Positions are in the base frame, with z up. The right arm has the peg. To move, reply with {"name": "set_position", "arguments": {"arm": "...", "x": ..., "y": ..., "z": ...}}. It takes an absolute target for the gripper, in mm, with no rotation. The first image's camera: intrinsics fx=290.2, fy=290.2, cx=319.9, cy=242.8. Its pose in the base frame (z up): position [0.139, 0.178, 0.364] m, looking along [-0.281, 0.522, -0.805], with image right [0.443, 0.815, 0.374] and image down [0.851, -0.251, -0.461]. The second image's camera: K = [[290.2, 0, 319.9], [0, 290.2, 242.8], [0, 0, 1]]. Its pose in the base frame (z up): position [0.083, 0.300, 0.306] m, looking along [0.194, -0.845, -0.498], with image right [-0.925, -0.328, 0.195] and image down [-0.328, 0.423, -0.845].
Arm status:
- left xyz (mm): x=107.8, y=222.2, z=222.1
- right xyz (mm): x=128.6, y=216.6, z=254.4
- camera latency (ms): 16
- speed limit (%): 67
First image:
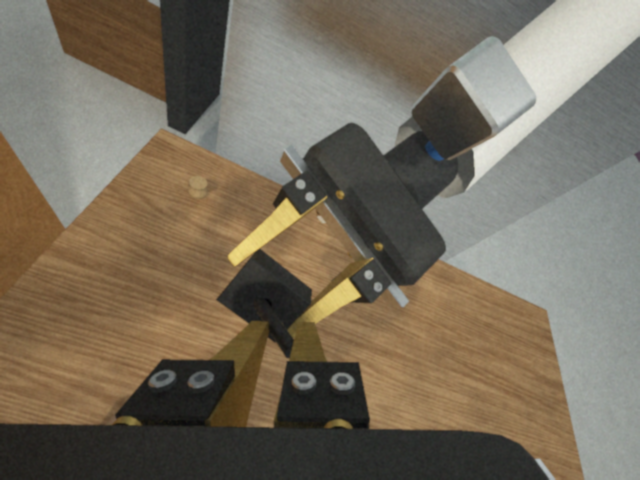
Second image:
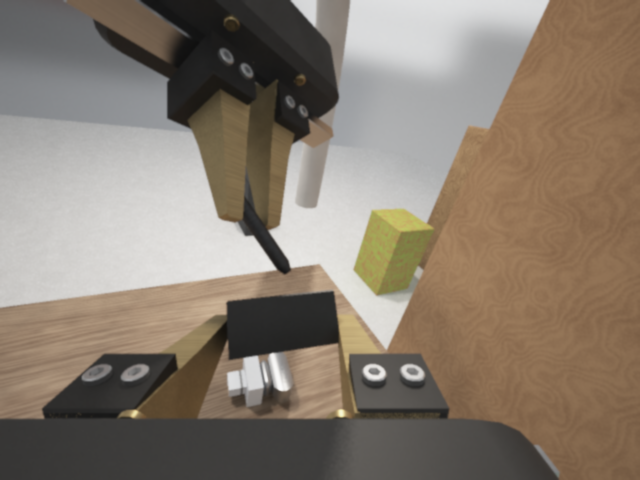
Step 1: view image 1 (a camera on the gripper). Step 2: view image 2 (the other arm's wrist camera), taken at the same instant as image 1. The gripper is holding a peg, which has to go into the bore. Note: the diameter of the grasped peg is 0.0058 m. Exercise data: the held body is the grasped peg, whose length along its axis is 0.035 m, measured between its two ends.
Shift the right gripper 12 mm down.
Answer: {"name": "set_position", "arguments": {"arm": "right", "x": 128.6, "y": 216.6, "z": 242.4}}
